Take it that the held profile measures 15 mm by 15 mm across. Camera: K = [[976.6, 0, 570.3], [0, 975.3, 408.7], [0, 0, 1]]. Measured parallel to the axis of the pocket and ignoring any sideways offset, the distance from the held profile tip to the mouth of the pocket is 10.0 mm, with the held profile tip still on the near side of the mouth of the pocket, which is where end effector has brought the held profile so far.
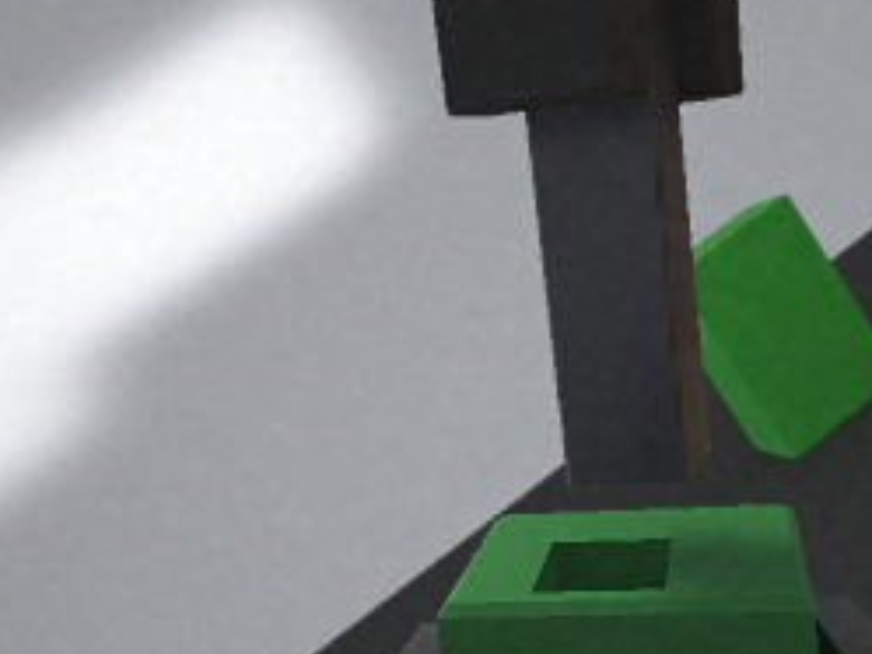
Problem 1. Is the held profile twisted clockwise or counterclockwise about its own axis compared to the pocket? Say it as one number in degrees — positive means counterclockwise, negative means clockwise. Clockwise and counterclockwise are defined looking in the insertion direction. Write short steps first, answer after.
Across its tip, its midline runs from (583, 470) to (701, 465)
Matched to the pocket, that would run from (581, 472) to (702, 463)
So it's rolled about 9° clockwise
Final answer: -9
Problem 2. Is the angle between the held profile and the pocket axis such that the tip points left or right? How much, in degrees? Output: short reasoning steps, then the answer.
Tip at (641, 467)
30 mm back along its center line: (616, 221)
If it were straight, that would be at (622, 221)
The difference has a component of 5.7 px left
At about 8.56 px/mm, that's 5.7 / 8.56 = 0.7 mm
Its back end leans asin(0.7 / 30) = 1° that way, so its tip points right
Final answer: Right, 1°
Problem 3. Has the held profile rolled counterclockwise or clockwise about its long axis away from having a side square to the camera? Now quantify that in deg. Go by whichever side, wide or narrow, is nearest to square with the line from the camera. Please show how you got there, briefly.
Across its tip, its midline runs from (583, 470) to (701, 465)
Square to the camera, that would run from (580, 473) to (702, 461)
So it's rolled about 15° clockwise
Final answer: Clockwise, 15°
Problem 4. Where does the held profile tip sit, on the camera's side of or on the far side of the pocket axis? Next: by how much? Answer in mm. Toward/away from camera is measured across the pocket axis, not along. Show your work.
Tip at (641, 467), pocket at (605, 564)
Gap along the axis ≈ 10.0 mm
Pushed straight in, it lands at (647, 544)
Its miss has a component of 16.9 px away from the camera
Scale that way ≈ 3.09 px/mm
Offset = 16.9 / 3.09 = 5.5 mm
Final answer: Far side, 5.5 mm
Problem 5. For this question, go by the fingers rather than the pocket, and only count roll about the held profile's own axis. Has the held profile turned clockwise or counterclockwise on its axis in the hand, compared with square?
Counterclockwise
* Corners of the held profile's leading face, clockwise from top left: (564, 485), (600, 456), (712, 451), (689, 481)
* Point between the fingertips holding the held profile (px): (606, 105)
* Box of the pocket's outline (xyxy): [530, 538, 671, 592]
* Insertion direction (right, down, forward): [0.09, 0.97, 0.23]
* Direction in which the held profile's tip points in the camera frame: [0.11, 0.98, 0.16]
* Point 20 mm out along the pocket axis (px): (590, 403)
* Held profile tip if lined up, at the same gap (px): (597, 485)
